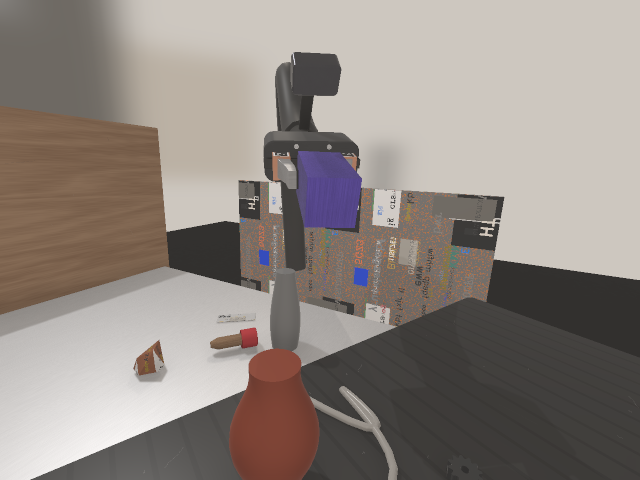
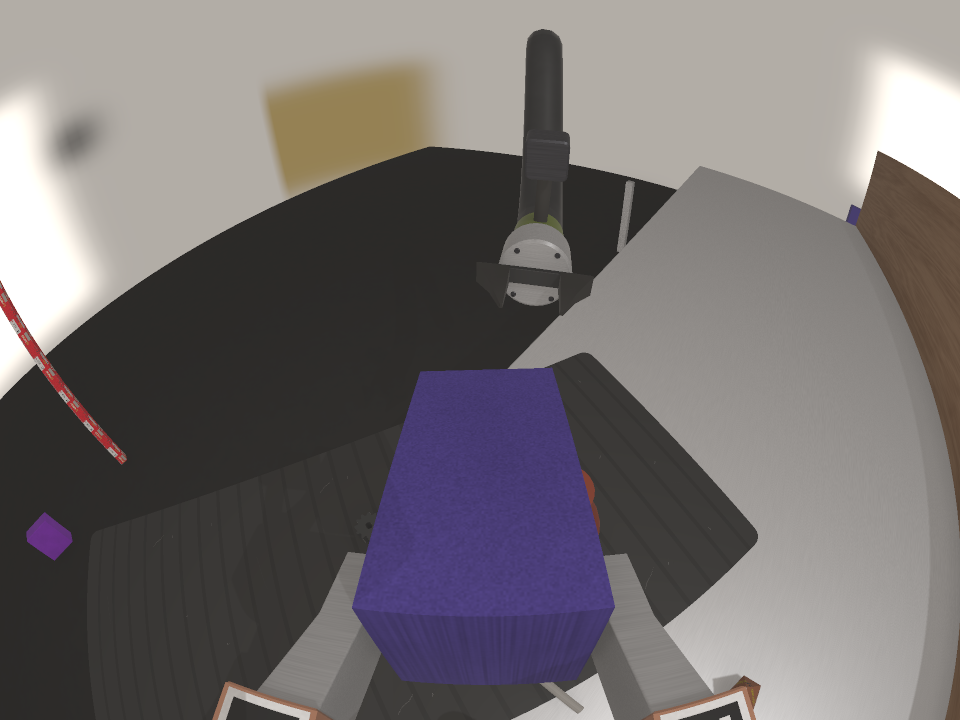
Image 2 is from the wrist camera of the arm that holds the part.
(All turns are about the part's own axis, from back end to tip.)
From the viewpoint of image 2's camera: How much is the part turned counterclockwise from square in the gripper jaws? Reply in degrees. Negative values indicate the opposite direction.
2

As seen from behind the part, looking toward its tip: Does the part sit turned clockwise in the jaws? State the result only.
no

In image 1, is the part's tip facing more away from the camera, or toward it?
toward
